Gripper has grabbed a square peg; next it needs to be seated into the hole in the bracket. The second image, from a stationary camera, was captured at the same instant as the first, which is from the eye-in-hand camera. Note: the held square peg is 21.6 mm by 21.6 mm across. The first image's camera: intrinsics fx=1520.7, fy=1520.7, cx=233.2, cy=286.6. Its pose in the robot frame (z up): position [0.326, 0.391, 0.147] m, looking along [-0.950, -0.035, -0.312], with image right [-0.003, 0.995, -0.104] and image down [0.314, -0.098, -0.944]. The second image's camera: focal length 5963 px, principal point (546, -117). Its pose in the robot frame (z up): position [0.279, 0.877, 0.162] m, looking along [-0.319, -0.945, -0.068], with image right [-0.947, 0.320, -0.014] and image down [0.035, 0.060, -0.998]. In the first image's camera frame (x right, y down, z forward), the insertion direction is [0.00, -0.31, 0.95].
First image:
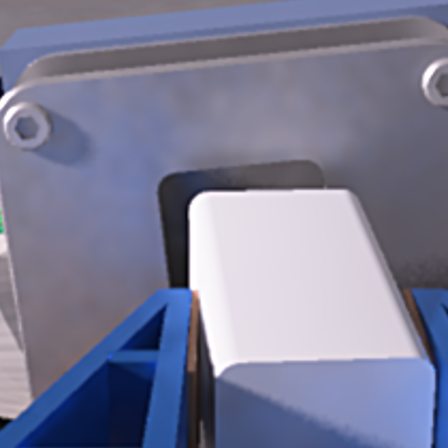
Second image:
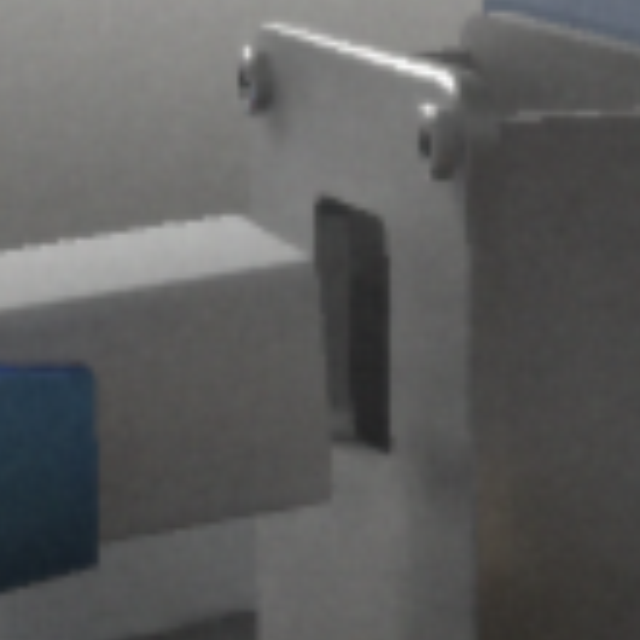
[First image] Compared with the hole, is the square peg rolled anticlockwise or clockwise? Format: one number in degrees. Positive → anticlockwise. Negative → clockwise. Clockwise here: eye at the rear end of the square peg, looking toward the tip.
-6

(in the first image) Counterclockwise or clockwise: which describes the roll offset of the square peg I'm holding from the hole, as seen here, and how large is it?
Clockwise, 6°.

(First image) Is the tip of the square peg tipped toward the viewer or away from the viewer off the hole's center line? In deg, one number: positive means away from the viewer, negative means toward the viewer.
-5

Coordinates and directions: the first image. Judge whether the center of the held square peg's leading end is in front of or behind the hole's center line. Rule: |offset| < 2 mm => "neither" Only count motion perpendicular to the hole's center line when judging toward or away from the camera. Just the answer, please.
neither

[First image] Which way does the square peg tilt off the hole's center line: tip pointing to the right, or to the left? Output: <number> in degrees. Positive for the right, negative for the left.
-4

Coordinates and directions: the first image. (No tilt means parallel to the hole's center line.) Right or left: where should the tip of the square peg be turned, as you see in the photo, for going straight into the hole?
right
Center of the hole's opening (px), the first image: (246, 246)
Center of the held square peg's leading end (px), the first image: (274, 269)
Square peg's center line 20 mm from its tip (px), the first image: (291, 334)
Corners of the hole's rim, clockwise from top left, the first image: (154, 174), (322, 157), (336, 315), (174, 331)
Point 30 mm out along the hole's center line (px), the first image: (248, 321)
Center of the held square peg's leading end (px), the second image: (281, 357)
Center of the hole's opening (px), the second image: (352, 331)
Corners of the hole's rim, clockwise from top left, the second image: (313, 190), (387, 219), (391, 477), (318, 439)
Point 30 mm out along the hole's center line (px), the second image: (13, 352)
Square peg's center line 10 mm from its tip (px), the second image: (171, 375)
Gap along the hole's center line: 7.4 mm
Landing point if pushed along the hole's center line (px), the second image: (363, 351)
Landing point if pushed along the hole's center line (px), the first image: (273, 253)

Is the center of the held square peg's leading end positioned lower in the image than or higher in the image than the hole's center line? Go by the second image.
Lower

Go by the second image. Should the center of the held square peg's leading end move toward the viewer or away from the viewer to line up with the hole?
Away

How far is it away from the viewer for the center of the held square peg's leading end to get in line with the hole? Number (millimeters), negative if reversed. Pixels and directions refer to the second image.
3.1

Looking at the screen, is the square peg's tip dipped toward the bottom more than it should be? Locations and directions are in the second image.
No

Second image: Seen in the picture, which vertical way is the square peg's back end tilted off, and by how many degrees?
Down, 6°
